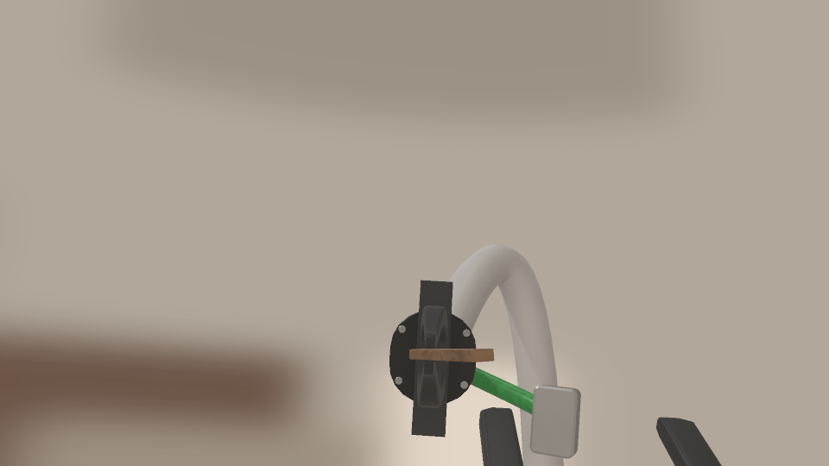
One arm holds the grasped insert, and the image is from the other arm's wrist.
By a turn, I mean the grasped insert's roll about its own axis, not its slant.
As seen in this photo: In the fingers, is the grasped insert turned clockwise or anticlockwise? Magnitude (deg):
7 degrees anticlockwise
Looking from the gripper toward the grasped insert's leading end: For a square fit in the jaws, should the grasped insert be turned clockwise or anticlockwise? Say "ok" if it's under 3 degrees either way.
Anticlockwise
